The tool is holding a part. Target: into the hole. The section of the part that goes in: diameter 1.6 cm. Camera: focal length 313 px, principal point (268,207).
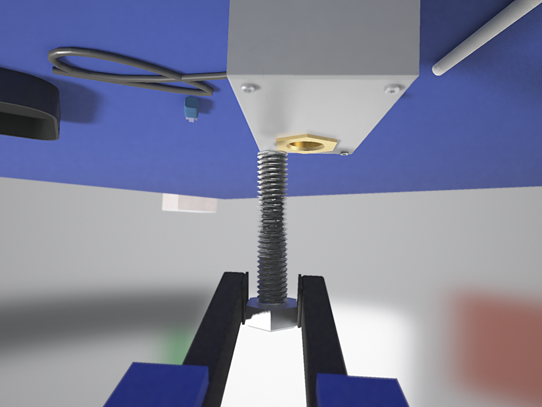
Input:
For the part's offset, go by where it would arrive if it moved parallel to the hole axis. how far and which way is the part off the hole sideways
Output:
16.7 mm left
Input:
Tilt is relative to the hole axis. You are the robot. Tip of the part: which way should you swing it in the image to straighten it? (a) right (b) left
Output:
a
